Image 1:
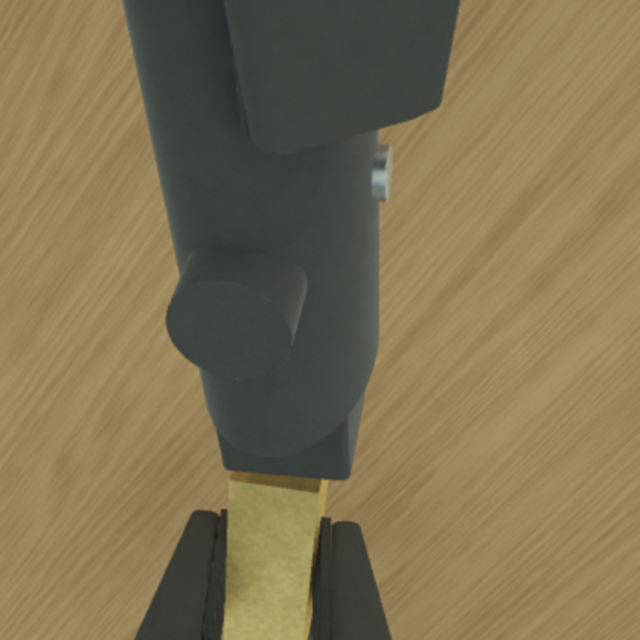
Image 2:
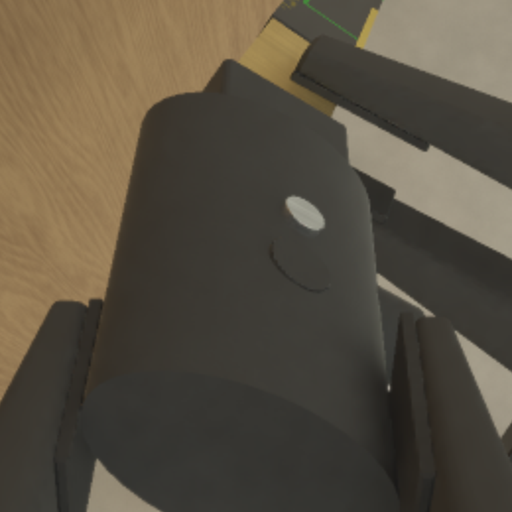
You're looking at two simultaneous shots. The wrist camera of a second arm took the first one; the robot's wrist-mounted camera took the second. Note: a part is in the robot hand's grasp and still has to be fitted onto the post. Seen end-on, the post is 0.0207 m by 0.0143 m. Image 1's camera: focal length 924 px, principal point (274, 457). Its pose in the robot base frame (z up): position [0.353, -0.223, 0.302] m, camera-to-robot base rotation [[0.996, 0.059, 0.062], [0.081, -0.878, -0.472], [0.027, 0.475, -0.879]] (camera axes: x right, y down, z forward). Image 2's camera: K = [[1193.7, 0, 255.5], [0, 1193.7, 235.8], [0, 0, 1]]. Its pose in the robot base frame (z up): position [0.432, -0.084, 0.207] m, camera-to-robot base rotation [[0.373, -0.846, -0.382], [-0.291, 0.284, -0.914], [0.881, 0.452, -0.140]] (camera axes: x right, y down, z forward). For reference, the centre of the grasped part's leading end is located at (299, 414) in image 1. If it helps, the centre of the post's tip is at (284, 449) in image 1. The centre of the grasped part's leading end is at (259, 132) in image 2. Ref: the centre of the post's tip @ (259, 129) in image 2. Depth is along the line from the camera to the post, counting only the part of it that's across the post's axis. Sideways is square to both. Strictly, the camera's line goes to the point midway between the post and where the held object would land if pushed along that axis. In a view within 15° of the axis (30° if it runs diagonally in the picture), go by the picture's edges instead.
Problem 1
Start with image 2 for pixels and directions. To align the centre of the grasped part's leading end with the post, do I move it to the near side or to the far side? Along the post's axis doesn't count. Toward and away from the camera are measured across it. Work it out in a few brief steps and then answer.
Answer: Image 2: leading end at (259, 132), post at (259, 129)
Image 1: leading end at (299, 414), post at (284, 449)
Let g be the gap along the axis, d the offset away from image 2's camera, and s the offset to the right in image 2
s ≈ 0.3 mm
In image 2 it looks 0.6 mm out along the axis: 0.34 g + 0.94 d = 0.6
In image 1 it looks 5.7 mm out along the axis: 0.81 g + 0.03 d - 0.59 s = 5.7
Solving: g = 7.3 mm, d = -2.0 mm
So: far side

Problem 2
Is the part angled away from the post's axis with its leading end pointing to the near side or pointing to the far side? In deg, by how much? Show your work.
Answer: Leading end at (259, 132)
50 mm back along its center line: (251, 301)
If it were straight, that would be at (199, 234)
The difference has a component of 35.9 px to the far side
At about 6.21 px/mm, that's 35.9 / 6.21 = 5.8 mm
Its rear end leans asin(5.8 / 50) = 7° that way, so its leading end points to the near side
So: near side, 7 degrees

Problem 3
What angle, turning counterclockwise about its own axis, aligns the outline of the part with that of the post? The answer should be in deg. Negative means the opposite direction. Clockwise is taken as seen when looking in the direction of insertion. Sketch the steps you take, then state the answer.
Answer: Across its leading end, its midline runs from (197, 97) to (318, 166)
Matched to the post, that would run from (196, 98) to (319, 165)
So it's rolled about 1° clockwise
So: 1

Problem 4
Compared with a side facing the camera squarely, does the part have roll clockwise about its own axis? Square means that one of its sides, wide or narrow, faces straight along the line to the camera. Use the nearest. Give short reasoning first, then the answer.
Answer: Across its leading end, its midline runs from (197, 97) to (318, 166)
Square to the camera, that would run from (187, 129) to (331, 135)
So it's rolled about 31° clockwise
So: yes

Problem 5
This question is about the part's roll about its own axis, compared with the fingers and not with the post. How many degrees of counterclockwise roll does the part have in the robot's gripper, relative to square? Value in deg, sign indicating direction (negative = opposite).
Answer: -31
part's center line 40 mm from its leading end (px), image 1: (278, 198)
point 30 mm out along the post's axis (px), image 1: (296, 282)
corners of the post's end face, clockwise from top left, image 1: (253, 409), (334, 420), (318, 493), (228, 480)
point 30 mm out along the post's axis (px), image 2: (228, 181)
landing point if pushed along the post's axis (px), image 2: (265, 121)
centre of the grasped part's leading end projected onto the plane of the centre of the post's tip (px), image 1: (296, 451)
